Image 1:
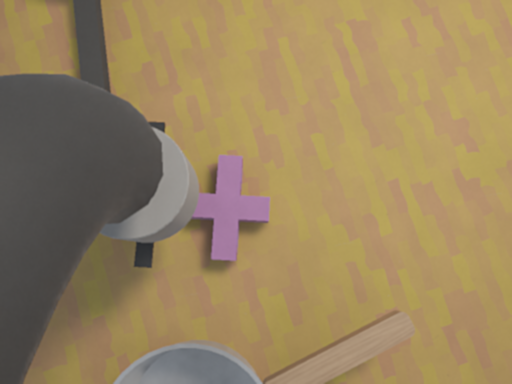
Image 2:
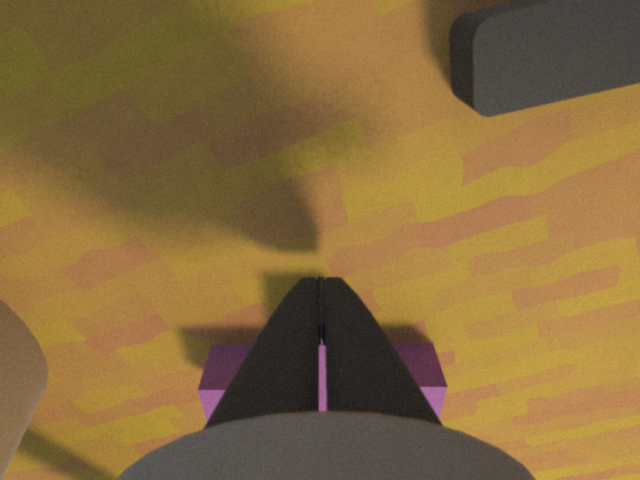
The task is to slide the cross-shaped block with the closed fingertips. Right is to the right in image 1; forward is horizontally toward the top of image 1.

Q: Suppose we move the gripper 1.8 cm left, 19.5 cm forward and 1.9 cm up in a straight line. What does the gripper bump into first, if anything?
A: Nothing
